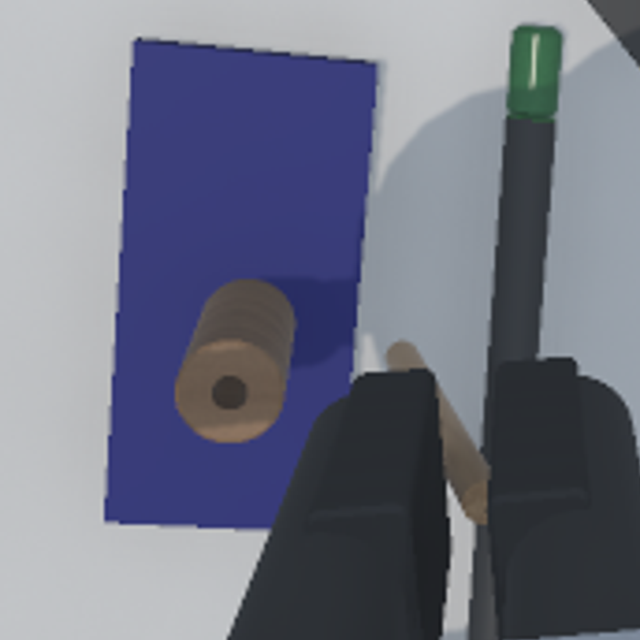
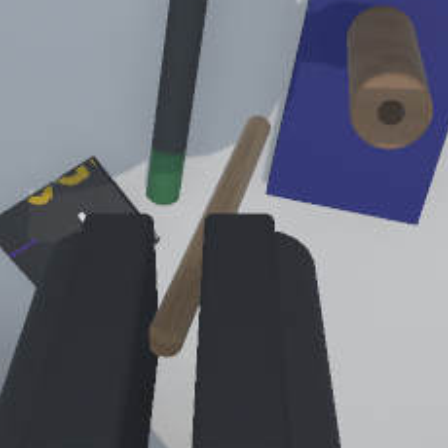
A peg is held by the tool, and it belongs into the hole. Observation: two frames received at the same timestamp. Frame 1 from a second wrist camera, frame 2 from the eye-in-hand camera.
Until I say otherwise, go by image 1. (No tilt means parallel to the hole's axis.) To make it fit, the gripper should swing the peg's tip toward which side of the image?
Right
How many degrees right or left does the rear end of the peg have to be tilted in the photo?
6° left.
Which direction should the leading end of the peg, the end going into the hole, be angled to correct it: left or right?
right
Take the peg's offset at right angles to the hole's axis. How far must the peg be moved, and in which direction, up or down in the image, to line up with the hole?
3.9 mm down
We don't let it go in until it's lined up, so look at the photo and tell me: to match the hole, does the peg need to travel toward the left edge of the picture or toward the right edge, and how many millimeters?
Toward the left edge, 20.3 mm
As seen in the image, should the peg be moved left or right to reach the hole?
Left
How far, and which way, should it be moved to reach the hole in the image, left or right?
20.3 mm left
